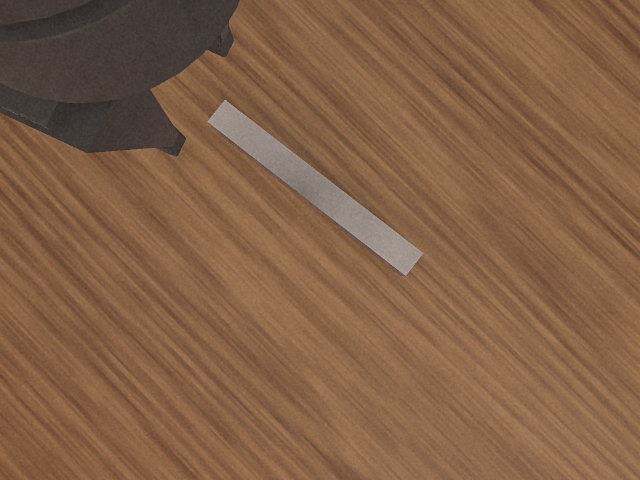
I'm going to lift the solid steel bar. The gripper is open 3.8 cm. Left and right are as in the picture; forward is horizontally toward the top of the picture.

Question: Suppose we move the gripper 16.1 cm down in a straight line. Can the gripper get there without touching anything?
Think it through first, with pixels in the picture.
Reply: Path of the gripper's tip: (194, 92) to (247, 167)
Height above the table: 18.0 cm to 2.0 cm
After 15.5 cm, a finger hits the solid steel bar at (251, 138).
Answer: No
